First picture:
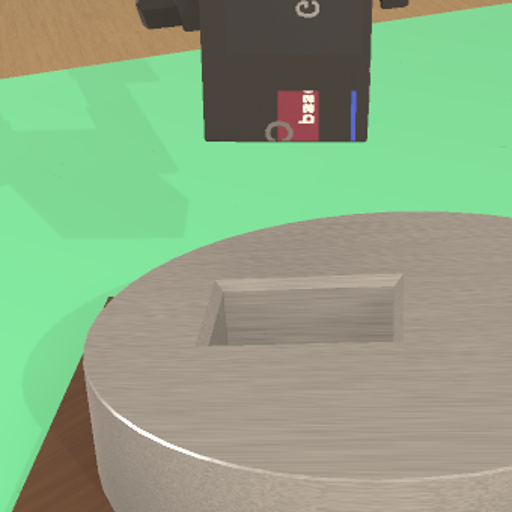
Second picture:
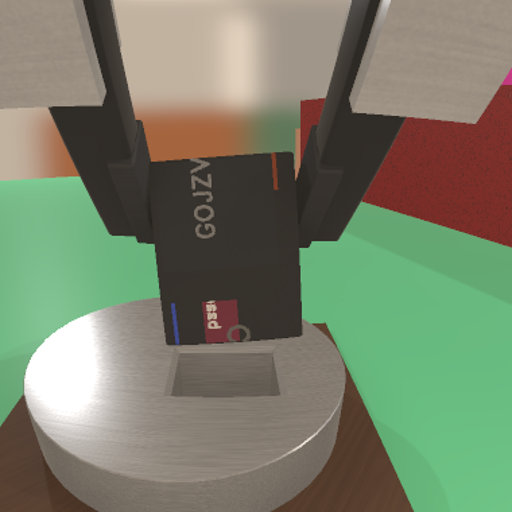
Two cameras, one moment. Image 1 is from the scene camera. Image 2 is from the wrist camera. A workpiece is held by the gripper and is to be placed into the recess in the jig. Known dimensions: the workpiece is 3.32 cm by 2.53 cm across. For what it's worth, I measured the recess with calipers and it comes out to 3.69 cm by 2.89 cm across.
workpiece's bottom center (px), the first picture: x=289, y=118
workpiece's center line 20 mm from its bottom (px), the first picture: x=288, y=28

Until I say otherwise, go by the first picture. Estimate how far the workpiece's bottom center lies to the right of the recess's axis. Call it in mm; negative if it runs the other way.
-0.3
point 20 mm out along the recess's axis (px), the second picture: x=224, y=322
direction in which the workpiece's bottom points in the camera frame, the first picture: [0.08, 0.84, 0.54]

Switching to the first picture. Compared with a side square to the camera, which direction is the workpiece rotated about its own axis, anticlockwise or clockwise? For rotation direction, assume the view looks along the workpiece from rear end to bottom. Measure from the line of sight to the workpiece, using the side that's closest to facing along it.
clockwise
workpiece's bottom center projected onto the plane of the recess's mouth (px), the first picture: x=298, y=261
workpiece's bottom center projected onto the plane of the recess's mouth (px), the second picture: x=234, y=414
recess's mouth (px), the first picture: x=302, y=308
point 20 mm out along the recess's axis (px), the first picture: x=297, y=218

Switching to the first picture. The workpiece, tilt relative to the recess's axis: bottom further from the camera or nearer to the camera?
further

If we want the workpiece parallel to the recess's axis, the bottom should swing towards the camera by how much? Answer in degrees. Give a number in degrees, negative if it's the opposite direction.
6
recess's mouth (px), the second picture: x=225, y=369

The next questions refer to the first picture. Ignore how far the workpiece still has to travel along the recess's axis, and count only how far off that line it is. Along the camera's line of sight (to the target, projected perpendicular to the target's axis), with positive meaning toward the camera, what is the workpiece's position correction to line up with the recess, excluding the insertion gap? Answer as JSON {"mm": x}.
{"mm": 25.5}
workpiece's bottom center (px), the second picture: x=233, y=324
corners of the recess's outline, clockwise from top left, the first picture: x=222, y=283, x=394, y=277, x=392, y=337, x=206, y=341

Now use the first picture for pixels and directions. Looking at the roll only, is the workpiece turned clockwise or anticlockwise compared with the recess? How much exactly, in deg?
0 deg
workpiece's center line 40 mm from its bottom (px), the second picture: x=222, y=176

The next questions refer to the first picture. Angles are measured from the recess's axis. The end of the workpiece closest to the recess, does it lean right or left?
It leans left.

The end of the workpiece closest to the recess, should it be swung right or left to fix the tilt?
It should be swung right.

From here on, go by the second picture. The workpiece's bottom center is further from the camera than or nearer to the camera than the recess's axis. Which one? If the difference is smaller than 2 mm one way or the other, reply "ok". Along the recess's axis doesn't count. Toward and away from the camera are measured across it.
nearer

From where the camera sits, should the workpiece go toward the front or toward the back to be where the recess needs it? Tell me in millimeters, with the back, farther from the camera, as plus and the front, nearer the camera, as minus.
+25.4 mm
